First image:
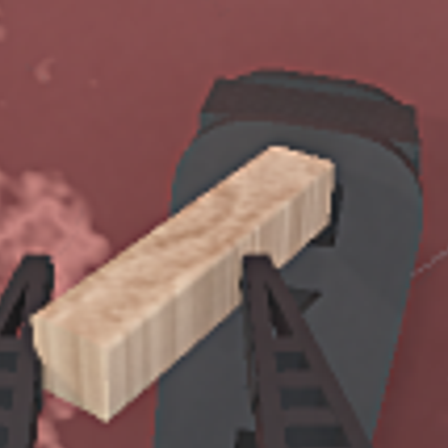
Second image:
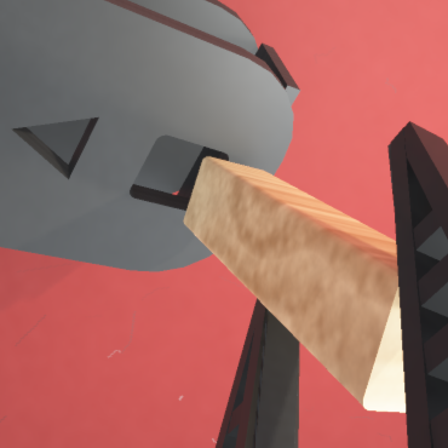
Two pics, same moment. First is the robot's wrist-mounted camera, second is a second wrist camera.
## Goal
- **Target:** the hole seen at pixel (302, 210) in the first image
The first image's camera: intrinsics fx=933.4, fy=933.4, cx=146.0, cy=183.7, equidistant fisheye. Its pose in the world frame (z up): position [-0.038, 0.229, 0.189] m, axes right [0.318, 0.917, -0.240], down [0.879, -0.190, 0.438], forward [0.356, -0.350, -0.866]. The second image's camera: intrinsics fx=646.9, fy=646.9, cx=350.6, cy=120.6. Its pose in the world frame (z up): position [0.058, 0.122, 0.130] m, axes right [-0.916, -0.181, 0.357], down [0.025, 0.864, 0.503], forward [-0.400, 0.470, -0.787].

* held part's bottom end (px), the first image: [299, 185]
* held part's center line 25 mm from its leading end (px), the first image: [226, 244]
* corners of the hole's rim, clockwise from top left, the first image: [270, 171], [344, 183], [334, 248], [262, 237]
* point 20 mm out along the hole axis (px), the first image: [291, 263]
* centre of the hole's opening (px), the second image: [180, 175]
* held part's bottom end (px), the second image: [226, 197]
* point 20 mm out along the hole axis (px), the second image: [198, 245]
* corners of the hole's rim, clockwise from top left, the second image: [159, 132], [232, 154], [198, 213], [126, 196]
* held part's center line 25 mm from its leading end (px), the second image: [279, 236]
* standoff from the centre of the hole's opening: 5 mm
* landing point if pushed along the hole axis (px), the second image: [221, 181]
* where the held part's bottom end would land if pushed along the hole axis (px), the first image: [302, 173]
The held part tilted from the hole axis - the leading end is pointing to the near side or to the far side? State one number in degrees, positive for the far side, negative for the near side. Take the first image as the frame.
-5
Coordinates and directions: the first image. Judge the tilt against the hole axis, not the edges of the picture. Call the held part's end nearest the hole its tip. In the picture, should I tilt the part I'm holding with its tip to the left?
Yes
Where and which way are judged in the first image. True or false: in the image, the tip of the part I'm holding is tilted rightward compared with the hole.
True
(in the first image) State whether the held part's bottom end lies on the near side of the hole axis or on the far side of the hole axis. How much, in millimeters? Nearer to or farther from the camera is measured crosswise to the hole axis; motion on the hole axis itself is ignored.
8 mm to the near side
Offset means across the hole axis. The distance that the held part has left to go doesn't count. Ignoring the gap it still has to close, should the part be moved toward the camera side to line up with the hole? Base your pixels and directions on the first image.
No
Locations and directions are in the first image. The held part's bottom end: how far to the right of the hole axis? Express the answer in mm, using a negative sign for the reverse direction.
-2
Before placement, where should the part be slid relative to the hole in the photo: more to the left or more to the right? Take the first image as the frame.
It should be slid more to the right.
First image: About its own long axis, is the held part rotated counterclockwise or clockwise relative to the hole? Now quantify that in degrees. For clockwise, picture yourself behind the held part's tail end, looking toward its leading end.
3° counterclockwise
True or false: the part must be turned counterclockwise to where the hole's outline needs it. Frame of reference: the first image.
False
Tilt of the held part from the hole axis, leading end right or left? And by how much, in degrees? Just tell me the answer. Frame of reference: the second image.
12° left
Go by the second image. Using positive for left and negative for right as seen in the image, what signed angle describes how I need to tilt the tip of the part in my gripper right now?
-12°
